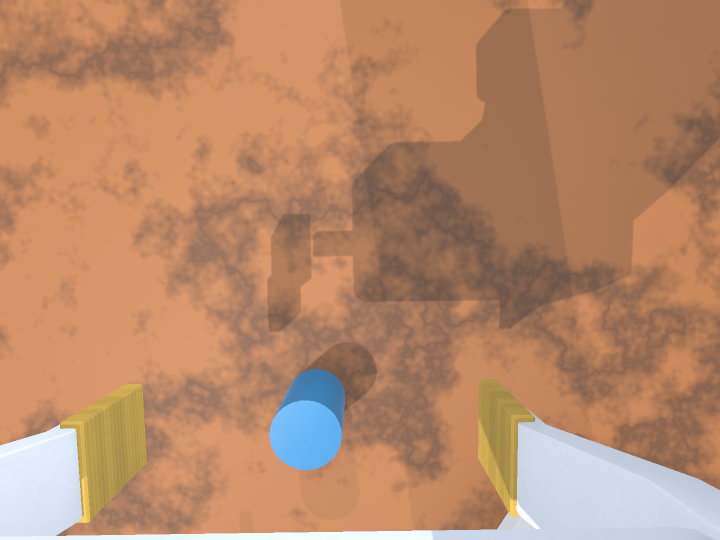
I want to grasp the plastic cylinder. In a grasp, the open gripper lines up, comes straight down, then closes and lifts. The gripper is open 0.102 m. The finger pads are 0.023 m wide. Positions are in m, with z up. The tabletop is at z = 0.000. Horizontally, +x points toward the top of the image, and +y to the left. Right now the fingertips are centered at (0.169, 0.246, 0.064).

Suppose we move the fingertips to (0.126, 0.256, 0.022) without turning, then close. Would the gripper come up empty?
Yes
